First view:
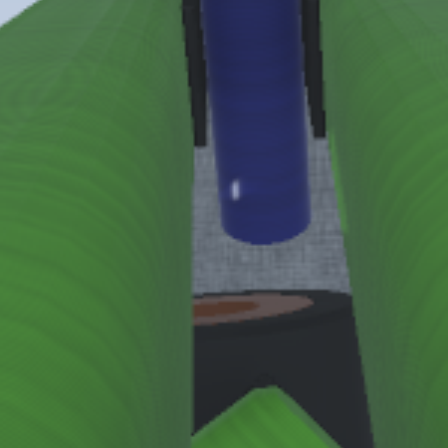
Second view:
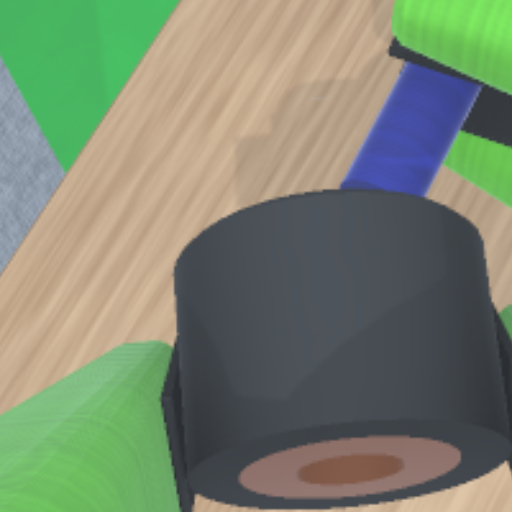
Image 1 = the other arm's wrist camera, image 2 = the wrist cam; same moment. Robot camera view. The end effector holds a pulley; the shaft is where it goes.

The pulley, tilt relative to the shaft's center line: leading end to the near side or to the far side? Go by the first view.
far side
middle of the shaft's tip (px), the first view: (265, 217)
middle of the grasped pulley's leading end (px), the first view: (208, 309)
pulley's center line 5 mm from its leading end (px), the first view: (212, 362)
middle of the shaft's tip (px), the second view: (375, 205)
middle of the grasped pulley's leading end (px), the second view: (328, 261)
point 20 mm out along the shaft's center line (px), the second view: (288, 370)
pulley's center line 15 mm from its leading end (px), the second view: (344, 409)
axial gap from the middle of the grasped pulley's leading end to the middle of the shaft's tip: 10 mm
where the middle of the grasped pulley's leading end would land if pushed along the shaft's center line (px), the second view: (374, 174)
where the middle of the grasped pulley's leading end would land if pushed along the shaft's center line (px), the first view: (199, 222)
